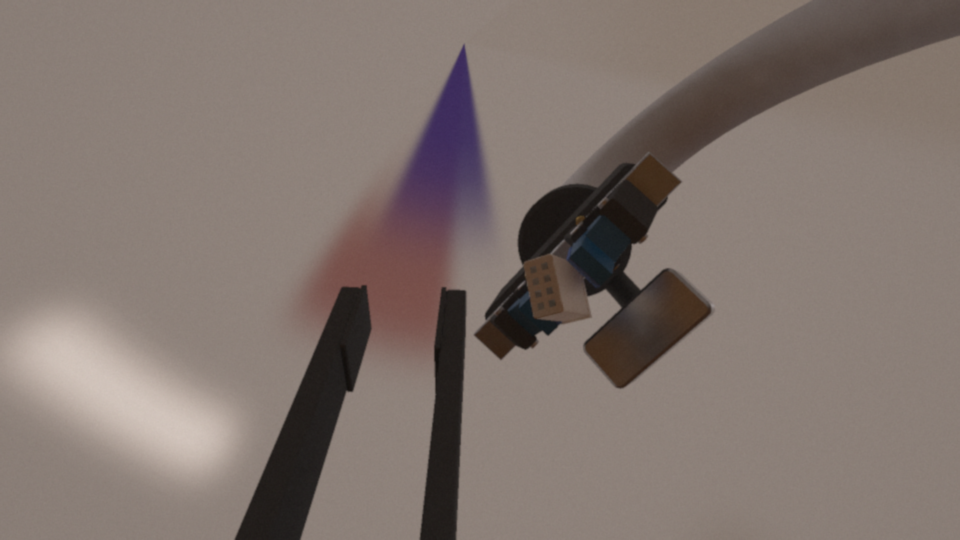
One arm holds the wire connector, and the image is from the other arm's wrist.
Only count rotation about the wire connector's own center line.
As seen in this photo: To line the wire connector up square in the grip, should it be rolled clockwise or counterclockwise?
Counterclockwise
